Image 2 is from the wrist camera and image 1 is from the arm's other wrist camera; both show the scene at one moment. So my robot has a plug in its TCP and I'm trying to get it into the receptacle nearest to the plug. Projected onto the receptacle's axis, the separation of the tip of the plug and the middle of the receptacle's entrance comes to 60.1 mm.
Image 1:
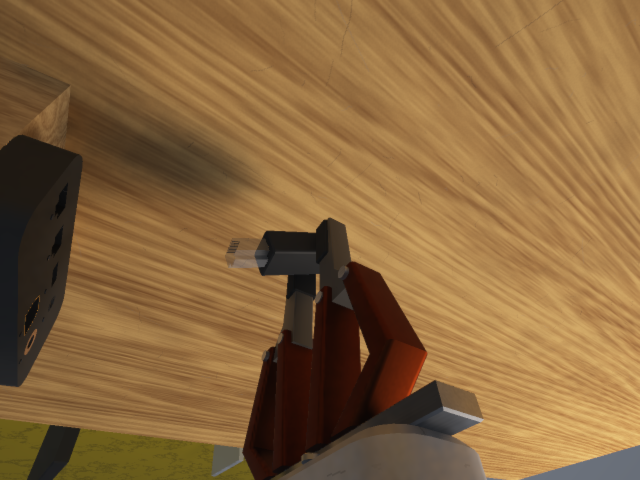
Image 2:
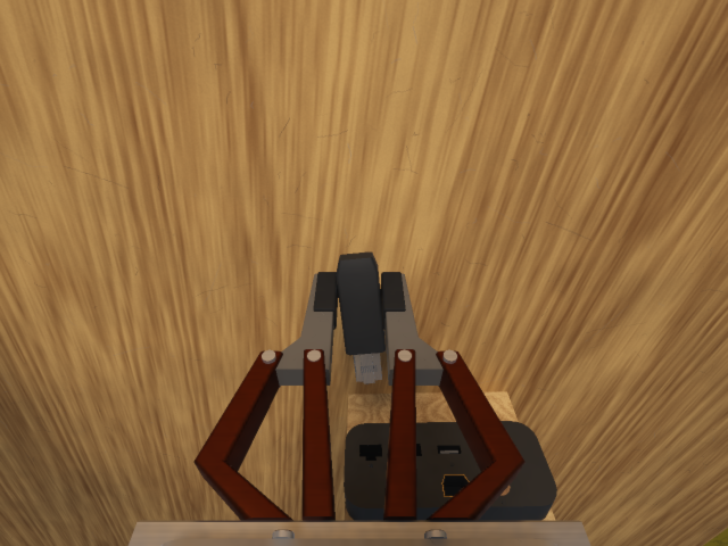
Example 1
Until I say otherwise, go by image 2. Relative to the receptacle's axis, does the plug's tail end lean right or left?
Left
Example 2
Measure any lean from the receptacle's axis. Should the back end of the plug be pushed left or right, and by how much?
Right, 5°
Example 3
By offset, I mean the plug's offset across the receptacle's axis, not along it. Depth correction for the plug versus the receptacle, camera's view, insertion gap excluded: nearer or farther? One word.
farther
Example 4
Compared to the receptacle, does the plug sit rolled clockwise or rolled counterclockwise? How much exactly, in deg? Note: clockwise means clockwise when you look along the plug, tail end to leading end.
0 deg
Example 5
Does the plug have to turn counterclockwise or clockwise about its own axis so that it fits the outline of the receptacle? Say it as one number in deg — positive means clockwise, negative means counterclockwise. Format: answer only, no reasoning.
0
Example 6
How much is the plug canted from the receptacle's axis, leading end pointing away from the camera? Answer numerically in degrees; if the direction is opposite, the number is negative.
-18
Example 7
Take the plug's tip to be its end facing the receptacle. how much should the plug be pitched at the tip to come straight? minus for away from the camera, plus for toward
-18°
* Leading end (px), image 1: (230, 253)
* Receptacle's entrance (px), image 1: (62, 200)
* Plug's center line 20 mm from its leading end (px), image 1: (273, 253)
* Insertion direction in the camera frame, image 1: [-0.87, -0.30, -0.40]
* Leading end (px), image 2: (369, 377)
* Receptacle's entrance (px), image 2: (370, 450)
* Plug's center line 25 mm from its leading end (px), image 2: (363, 326)
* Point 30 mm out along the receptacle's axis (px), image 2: (370, 416)
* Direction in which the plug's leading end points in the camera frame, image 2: [0.10, 0.95, 0.29]
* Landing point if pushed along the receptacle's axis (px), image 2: (370, 452)
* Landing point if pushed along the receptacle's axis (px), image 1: (60, 203)
